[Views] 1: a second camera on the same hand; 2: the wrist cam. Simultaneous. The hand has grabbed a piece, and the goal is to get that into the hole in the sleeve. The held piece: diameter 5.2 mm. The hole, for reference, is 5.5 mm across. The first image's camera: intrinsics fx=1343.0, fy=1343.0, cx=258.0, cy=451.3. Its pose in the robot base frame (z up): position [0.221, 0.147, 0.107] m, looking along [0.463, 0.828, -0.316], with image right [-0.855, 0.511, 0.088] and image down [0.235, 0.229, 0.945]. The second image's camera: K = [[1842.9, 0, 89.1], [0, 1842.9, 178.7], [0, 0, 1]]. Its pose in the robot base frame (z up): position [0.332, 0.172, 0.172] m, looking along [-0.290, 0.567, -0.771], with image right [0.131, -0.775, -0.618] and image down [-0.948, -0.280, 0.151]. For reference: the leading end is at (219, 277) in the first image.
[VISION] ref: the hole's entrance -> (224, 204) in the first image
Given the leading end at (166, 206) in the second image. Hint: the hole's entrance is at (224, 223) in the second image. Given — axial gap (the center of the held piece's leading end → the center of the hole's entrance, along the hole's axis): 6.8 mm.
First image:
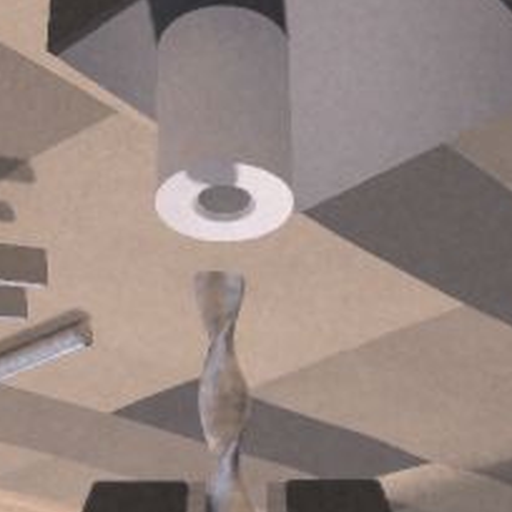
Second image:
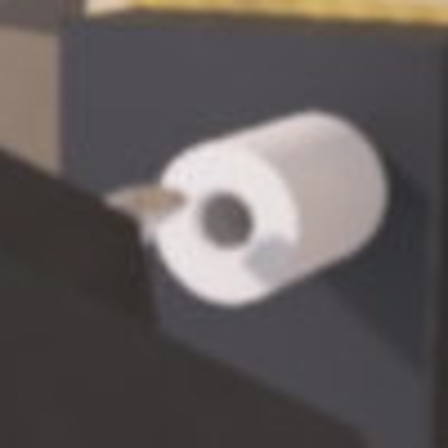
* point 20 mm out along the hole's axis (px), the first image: (224, 377)
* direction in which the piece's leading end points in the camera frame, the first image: [-0.05, -0.92, 0.40]
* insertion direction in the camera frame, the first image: [-0.01, -0.92, 0.40]
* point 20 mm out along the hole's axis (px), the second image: (107, 269)
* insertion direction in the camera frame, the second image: [0.52, -0.16, 0.84]
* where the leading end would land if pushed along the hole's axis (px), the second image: (203, 193)
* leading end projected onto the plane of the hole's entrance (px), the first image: (219, 221)
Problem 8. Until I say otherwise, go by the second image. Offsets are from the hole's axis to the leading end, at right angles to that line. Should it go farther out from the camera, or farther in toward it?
Farther in toward the camera, 0.8 mm.
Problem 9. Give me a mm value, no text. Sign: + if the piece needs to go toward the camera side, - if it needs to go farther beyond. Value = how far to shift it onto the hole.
0.8
